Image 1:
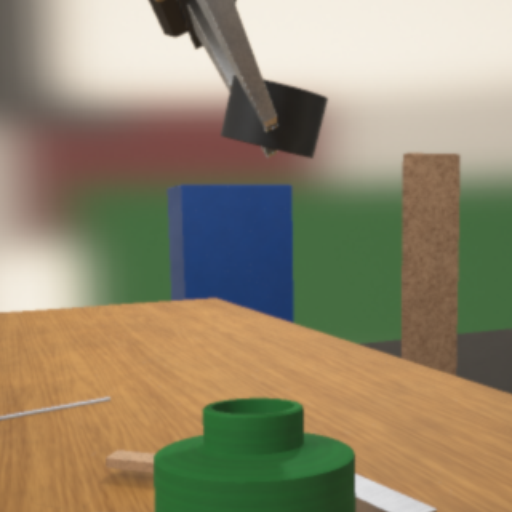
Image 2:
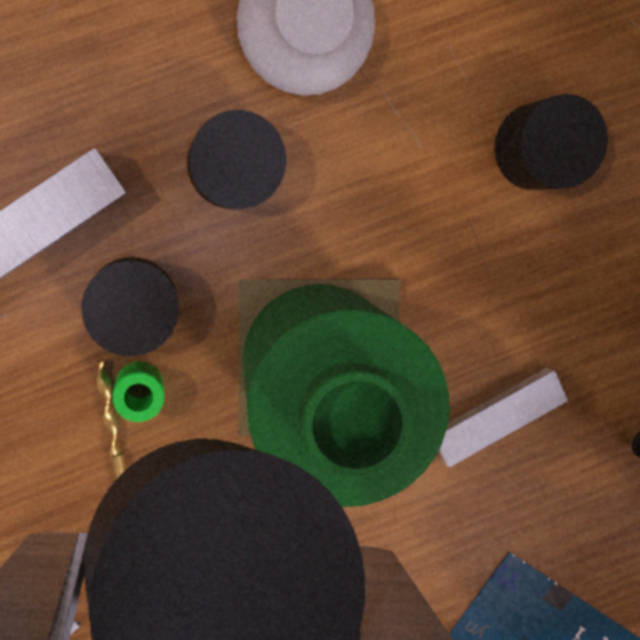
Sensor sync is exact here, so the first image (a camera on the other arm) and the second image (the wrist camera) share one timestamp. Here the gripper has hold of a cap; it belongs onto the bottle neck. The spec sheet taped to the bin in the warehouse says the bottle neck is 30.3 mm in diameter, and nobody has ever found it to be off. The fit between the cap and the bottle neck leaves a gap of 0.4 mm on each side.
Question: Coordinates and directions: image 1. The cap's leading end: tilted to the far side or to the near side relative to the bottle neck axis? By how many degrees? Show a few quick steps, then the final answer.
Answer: If it were straight, the cap would be seen about 103° from end-on
It's seen about 89° from end-on
Its rear end leans 103 - 89 = 14° to the near side, so its leading end points to the far side
Final answer: Far side, 14 degrees
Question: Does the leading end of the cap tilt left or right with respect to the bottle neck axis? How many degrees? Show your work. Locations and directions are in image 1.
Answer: Leading end at (266, 147)
20 mm back along its center line: (280, 90)
If it were straight, that would be at (265, 91)
The difference has a component of 14.2 px right
At about 2.82 px/mm, that's 14.2 / 2.82 = 5.0 mm
Its rear end leans asin(5.0 / 20) = 14° that way, so its leading end points left
Final answer: Left, 14 degrees
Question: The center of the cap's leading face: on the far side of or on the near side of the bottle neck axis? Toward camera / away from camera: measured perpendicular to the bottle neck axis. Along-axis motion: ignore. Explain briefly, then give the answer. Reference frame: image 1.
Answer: Image 1: leading end at (266, 147), bottle neck at (252, 405)
Image 2: leading end at (200, 554), bottle neck at (357, 425)
Let g be the gap along the axis, d the offset away from image 1's camera, and s the offset to the right in image 1
s ≈ 6.5 mm
In image 1 it looks 91.4 mm out along the axis: 0.98 g + 0.18 d = 91.4
In image 2 it looks -29.8 mm across the axis (right is positive): -0.84 d + 0.54 s = -29.8
Solving: g = 86.0 mm, d = 39.7 mm
Final answer: Far side
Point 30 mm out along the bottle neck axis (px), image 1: (250, 305)
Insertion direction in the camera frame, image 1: [0.02, 1.00, 0.02]
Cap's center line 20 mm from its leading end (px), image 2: (232, 592)
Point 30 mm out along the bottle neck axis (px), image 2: (380, 465)
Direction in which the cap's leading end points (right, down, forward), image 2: [-0.25, 0.11, 0.96]
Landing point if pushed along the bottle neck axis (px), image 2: (213, 398)
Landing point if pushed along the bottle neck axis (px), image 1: (272, 385)
